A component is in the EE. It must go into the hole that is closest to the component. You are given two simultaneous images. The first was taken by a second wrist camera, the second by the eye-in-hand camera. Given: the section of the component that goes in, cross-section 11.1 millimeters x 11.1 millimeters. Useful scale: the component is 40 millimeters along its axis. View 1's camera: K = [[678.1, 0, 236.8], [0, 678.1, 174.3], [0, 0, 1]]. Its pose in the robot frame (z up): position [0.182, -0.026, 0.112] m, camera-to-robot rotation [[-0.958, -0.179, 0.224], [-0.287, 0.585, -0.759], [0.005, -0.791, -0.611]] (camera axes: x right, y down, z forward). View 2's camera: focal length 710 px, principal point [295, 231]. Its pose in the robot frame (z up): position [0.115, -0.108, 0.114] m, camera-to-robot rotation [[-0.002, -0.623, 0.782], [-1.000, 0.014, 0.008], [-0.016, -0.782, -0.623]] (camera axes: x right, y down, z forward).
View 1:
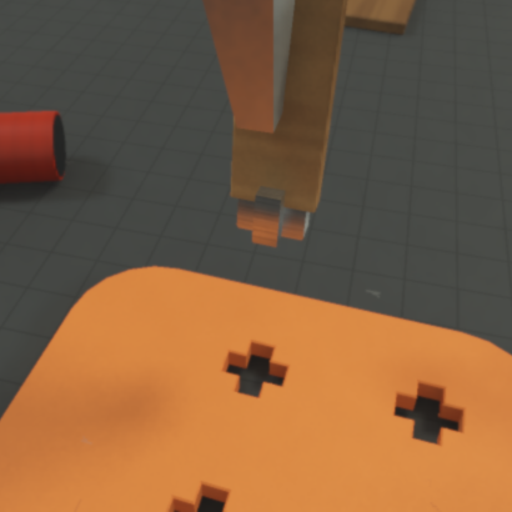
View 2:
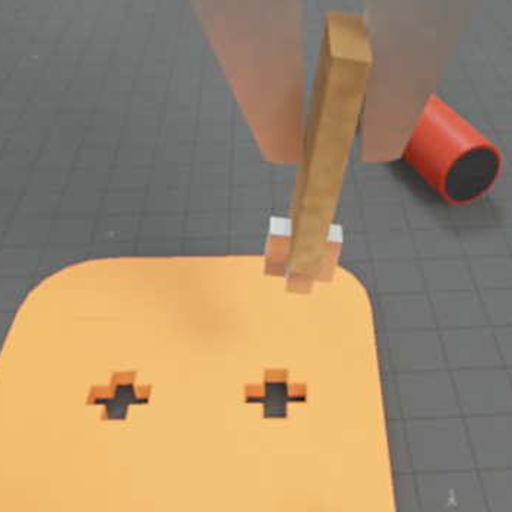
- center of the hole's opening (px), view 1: [254, 367]
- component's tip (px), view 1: [272, 227]
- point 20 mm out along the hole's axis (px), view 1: [257, 295]
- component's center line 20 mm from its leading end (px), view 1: [282, 115]
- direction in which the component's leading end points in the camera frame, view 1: [-0.05, 0.88, 0.47]
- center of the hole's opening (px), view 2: [275, 392]
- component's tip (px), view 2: [297, 271]
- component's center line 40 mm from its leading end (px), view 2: [347, 37]
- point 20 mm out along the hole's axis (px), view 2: [271, 317]
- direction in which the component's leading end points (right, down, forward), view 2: [-0.16, 0.77, 0.61]
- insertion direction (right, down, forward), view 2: [0.02, 0.78, 0.62]
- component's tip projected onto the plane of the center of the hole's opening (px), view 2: [299, 396]
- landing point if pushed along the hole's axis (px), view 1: [266, 349]

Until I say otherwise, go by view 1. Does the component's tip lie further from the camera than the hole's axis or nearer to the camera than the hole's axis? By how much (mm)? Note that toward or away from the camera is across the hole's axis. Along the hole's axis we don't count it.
further, 4.3 mm

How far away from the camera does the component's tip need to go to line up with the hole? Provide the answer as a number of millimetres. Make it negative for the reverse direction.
-4.3

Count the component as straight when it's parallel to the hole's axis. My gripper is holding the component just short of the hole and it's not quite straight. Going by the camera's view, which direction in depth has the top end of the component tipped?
Away from the camera

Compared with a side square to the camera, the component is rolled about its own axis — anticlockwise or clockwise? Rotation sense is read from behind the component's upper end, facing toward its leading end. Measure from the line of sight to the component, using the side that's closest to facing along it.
clockwise

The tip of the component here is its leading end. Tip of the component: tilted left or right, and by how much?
Left by 2°

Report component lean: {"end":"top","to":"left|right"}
{"end":"top","to":"right"}

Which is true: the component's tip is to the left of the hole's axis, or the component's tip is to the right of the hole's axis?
right

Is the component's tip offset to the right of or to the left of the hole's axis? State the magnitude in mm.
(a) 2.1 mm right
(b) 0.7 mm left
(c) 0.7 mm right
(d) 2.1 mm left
a
